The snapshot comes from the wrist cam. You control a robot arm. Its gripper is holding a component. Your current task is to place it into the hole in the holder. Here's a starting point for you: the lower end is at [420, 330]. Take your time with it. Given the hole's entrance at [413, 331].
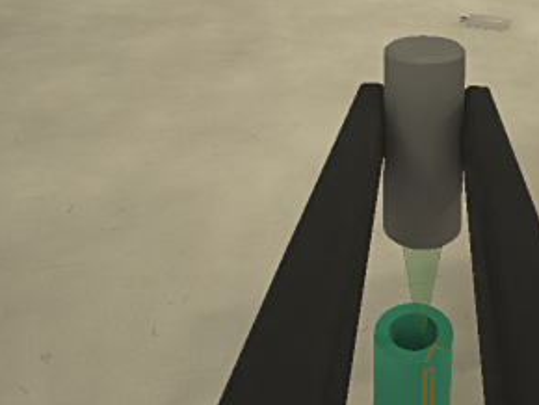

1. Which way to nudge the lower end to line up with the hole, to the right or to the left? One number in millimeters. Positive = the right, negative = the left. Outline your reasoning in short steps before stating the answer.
Lower end at [420, 330], hole at [413, 331]
Gap along the axis ≈ 1.4 mm
Pushed straight in, it lands at [420, 335]
Its miss has a component of 7.2 px to the right
Scale that way ≈ 4.75 px/mm
Offset = 7.2 / 4.75 = 1.5 mm
=> -1.5

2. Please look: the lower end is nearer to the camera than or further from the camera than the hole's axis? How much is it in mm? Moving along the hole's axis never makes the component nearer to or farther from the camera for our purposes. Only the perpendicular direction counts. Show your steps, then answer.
Lower end at [420, 330], hole at [413, 331]
Gap along the axis ≈ 1.4 mm
Pushed straight in, it lands at [420, 335]
Its miss has a component of 4.1 px nearer to the camera
Scale that way ≈ 3.62 px/mm
Offset = 4.1 / 3.62 = 1.1 mm
=> nearer, 1.1 mm

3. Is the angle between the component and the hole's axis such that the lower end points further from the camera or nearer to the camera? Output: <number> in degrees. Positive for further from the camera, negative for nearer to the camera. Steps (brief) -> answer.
If it were straight, the component would be seen about 49° from end-on
It's seen about 51° from end-on
Its top leans 51 - 49 = 2° further from the camera, so its lower end points nearer to the camera
=> -2

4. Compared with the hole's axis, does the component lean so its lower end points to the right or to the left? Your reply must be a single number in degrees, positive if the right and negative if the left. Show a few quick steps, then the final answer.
Lower end at [420, 330]
50 mm back along its center line: [423, 103]
If it were straight, that would be at [427, 107]
The difference has a component of 3.8 px to the left
At about 5.13 px/mm, that's 3.8 / 5.13 = 0.7 mm
Its top leans asin(0.7 / 50) = 1° that way, so its lower end points to the right
=> 1
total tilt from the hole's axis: 2 degrees
